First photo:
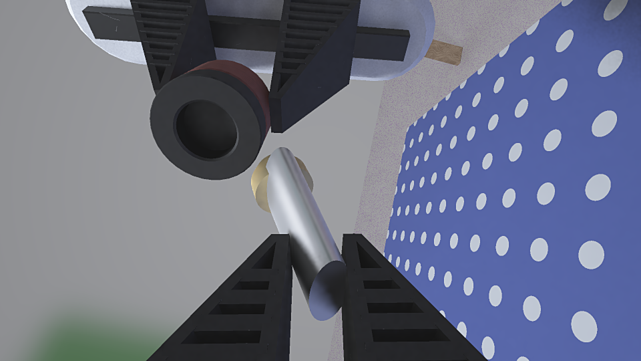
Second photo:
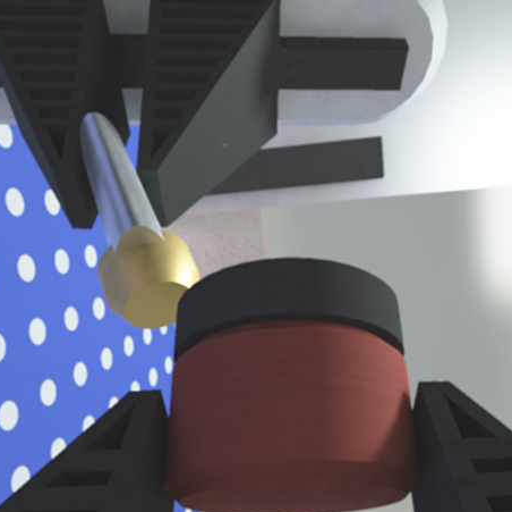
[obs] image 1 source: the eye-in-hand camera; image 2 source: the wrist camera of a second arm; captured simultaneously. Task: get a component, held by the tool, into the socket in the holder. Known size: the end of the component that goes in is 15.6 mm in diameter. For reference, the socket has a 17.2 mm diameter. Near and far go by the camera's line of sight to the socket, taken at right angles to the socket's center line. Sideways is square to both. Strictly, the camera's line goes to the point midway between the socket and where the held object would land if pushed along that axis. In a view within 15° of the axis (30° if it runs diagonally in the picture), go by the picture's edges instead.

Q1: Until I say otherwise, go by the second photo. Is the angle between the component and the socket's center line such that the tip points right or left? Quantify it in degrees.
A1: right, 20°
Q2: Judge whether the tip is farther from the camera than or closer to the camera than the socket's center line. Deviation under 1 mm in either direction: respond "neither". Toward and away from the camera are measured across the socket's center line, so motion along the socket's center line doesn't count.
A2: farther
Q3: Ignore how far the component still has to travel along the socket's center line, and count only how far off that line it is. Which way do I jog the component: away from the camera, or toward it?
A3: toward
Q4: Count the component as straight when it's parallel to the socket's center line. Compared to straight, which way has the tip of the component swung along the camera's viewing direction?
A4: Toward the camera
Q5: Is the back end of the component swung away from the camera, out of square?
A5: Yes
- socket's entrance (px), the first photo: (206, 132)
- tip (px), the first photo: (275, 170)
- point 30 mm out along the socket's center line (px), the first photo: (158, 183)
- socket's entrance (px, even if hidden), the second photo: (288, 314)
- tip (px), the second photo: (159, 306)
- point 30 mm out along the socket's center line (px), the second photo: (283, 154)
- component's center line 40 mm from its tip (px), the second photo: (106, 159)
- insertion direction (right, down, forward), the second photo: [0.03, 0.89, -0.45]
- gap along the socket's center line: 5.8 mm
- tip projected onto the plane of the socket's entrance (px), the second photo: (157, 339)
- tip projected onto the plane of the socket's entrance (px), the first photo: (278, 161)
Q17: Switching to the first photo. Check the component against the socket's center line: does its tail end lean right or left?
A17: right
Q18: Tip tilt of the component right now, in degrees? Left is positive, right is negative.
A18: +24°
